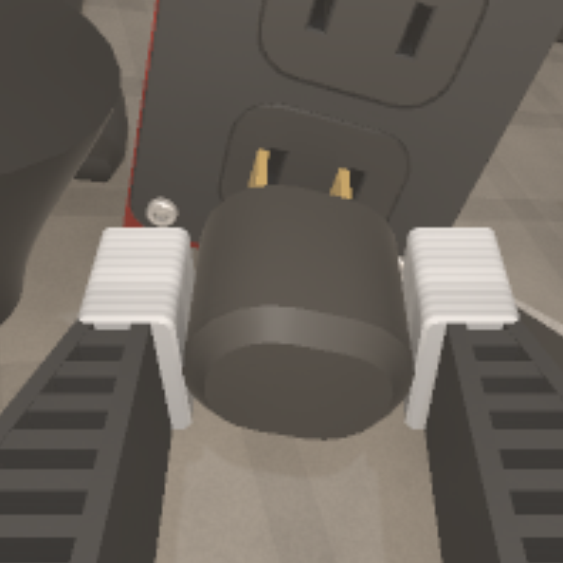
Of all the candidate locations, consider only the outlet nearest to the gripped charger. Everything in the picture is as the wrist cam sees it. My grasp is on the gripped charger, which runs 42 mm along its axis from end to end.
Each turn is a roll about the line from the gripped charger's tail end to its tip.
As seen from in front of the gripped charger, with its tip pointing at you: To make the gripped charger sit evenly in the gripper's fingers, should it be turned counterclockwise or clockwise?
clockwise
